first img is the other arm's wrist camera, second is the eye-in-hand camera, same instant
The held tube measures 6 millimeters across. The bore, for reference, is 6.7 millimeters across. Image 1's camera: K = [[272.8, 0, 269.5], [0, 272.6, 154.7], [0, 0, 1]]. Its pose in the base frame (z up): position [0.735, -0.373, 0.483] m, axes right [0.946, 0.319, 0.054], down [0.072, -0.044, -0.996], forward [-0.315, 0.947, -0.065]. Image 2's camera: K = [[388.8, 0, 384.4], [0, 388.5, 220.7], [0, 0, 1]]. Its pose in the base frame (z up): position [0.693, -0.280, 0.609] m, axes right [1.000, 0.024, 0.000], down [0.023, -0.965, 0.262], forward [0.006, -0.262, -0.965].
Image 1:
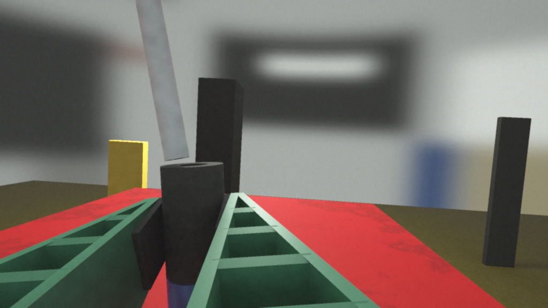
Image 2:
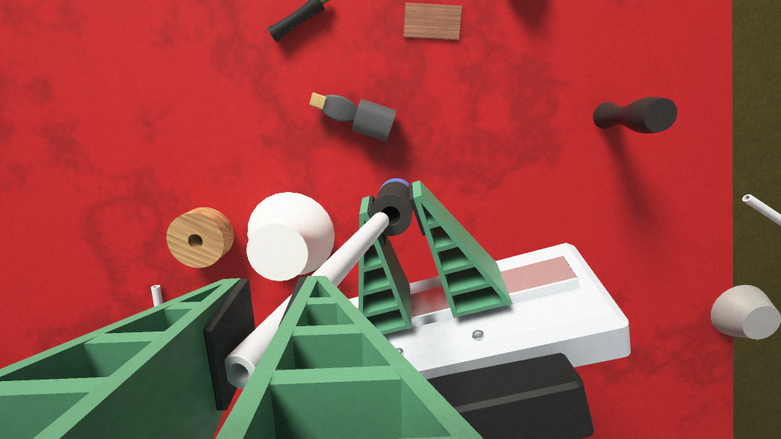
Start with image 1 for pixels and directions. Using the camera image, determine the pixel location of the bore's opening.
(192, 164)

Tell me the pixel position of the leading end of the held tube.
(177, 158)

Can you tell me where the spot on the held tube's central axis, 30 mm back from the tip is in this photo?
(155, 39)

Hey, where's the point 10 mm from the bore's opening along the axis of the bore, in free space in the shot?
(190, 124)

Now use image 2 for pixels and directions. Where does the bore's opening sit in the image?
(390, 215)

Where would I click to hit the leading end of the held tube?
(380, 220)

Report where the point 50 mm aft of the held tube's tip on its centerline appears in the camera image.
(327, 277)

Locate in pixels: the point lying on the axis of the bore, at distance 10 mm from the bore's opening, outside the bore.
(388, 223)

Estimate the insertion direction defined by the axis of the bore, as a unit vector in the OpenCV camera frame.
[0.09, -0.28, 0.96]

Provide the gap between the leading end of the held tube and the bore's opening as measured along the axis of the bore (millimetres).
1.6 mm

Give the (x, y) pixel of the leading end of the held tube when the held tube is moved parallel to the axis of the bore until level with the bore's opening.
(381, 219)

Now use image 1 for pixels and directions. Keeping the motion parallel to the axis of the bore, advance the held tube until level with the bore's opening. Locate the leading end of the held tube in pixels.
(177, 165)

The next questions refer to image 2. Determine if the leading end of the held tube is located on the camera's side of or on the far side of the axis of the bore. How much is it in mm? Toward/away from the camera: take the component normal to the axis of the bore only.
far side, 2.3 mm

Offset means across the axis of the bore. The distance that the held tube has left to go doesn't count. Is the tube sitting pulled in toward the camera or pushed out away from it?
Pushed out away from the camera, 2.3 mm.

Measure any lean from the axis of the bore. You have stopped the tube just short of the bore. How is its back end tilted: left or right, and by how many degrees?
Left, 8°

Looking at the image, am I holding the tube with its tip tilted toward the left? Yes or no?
No
